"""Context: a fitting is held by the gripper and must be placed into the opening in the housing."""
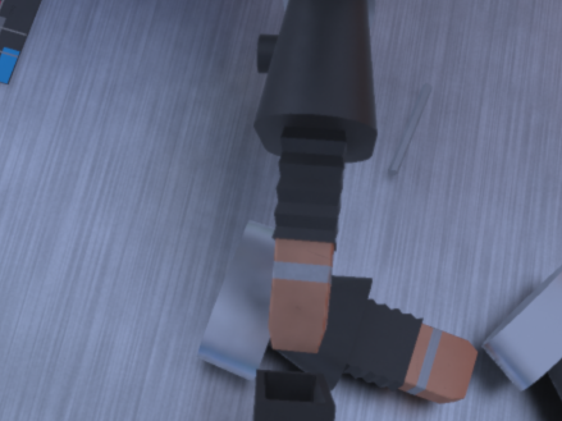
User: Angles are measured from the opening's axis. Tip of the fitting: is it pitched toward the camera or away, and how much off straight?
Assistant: Toward, 6°
